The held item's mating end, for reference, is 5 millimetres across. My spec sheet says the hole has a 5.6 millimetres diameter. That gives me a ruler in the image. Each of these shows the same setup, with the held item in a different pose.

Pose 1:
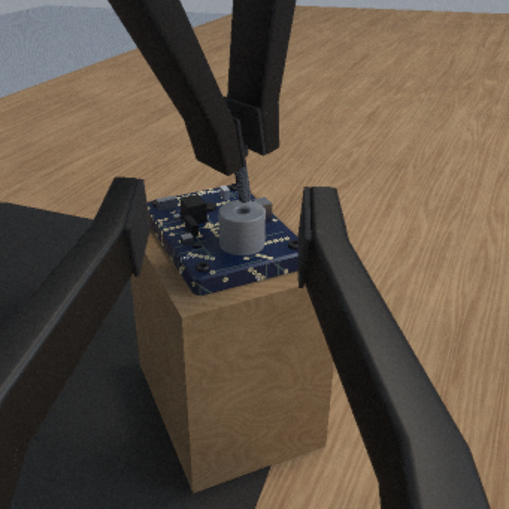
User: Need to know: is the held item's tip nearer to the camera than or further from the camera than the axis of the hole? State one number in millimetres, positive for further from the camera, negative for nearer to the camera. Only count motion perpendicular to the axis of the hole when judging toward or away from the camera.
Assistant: 0.5

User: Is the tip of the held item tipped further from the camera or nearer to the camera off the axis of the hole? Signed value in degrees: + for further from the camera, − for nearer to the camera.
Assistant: 7
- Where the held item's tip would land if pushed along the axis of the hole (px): (245, 209)

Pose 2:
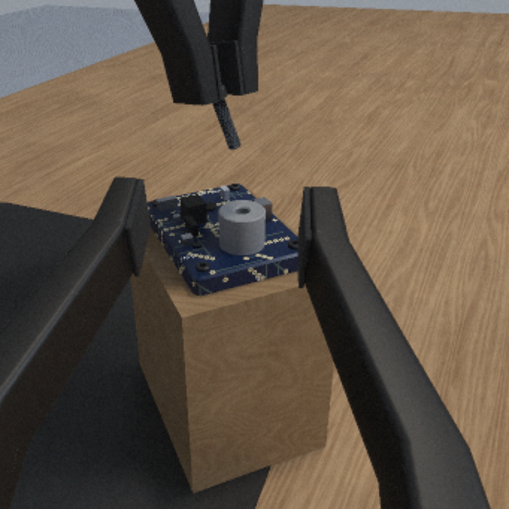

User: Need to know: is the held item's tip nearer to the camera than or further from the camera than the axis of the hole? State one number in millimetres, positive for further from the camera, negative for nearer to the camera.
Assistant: 3.0

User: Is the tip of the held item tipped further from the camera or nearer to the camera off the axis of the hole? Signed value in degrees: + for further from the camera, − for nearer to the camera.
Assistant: 3
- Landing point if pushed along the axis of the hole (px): (235, 206)

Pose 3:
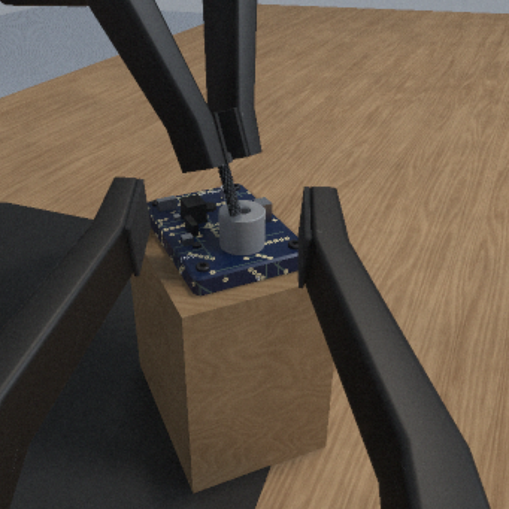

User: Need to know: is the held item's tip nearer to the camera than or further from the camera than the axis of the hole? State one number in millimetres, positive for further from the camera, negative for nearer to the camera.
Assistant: -6.1

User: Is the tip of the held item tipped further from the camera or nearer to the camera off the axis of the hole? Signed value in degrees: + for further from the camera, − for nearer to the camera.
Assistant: -19
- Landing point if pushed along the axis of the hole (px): (236, 217)

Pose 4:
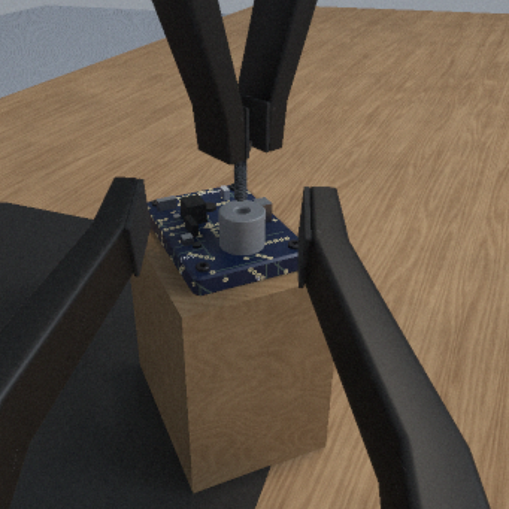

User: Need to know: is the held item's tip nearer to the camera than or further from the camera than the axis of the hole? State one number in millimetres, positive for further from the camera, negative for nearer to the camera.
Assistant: -1.1

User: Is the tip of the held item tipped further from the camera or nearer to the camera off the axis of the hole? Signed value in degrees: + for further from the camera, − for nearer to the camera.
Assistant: 0
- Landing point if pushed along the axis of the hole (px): (240, 211)

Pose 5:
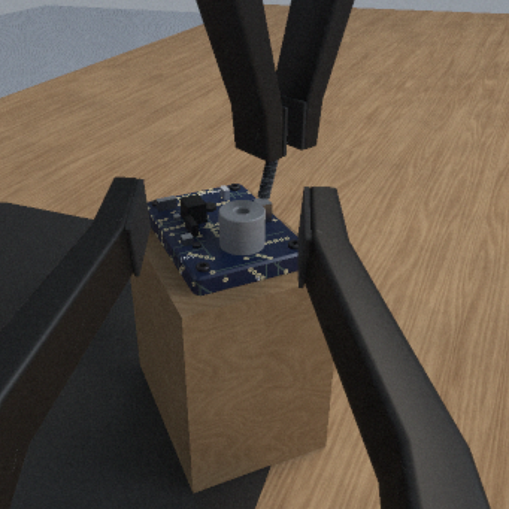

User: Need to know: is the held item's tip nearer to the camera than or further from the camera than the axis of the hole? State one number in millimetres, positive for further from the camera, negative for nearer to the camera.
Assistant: 3.7

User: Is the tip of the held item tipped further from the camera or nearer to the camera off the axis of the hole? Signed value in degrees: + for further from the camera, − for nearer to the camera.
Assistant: -10
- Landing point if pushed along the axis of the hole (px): (263, 205)

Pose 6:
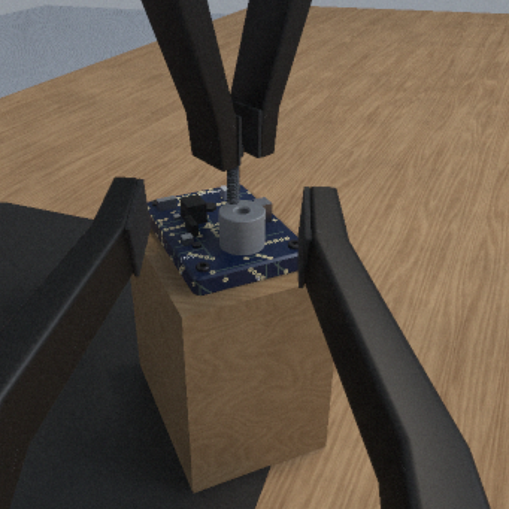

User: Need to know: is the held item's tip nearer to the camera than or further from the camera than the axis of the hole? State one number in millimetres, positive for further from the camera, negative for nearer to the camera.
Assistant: 2.9

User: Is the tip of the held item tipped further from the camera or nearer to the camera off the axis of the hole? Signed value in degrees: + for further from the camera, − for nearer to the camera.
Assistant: 2
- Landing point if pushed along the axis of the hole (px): (233, 206)

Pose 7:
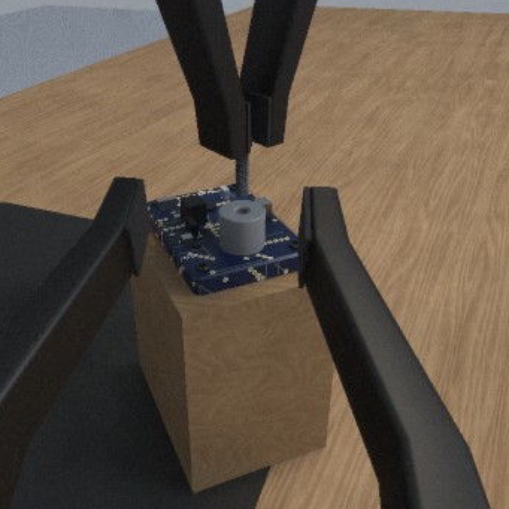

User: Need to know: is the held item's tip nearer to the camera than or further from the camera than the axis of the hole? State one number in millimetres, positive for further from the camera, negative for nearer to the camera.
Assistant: 0.0

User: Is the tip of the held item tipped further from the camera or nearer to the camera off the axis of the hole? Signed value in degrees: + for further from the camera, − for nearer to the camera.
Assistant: 0
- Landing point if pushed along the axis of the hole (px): (241, 210)

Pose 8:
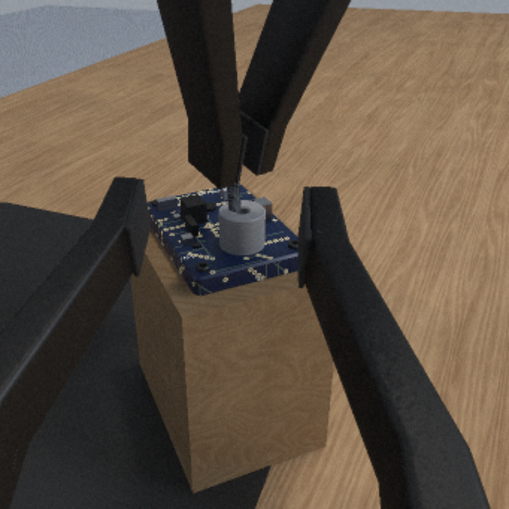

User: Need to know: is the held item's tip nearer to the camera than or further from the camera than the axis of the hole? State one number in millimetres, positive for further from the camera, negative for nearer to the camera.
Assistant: -4.5

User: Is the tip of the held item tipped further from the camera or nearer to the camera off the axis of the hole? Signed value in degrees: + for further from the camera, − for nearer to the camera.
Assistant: 15
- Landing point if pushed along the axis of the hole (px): (234, 215)
